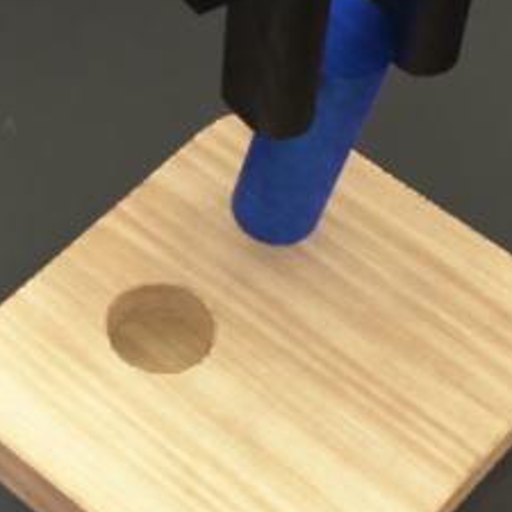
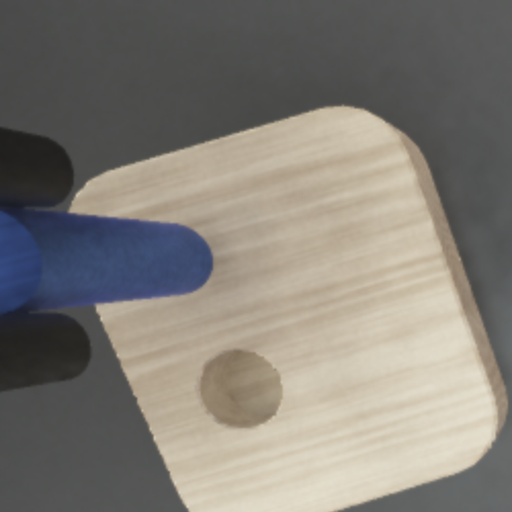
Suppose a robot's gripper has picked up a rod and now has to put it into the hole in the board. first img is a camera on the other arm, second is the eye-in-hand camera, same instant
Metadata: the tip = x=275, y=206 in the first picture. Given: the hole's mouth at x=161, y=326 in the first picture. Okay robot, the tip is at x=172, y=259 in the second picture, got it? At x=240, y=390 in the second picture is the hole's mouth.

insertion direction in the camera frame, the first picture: [0.00, 0.53, 0.85]
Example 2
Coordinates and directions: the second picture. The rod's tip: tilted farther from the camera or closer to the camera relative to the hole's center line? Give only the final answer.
farther
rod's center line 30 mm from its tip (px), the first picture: x=337, y=52
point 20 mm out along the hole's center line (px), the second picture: x=141, y=423
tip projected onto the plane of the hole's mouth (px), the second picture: x=181, y=259
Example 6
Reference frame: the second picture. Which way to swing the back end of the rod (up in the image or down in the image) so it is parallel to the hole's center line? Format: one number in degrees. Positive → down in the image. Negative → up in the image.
-2
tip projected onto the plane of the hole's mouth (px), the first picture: x=273, y=216
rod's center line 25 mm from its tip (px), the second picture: x=40, y=260
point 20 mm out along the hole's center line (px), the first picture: x=176, y=218
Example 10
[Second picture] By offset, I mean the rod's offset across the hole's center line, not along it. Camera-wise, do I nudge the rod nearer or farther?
nearer
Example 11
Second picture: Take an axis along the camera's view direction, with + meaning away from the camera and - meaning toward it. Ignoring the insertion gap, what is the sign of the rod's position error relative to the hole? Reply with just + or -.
+
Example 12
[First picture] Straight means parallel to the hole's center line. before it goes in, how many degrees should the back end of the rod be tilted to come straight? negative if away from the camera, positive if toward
-6°
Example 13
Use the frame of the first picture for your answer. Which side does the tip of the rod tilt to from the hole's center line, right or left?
left
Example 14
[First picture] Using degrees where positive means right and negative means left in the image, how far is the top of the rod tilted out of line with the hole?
5°
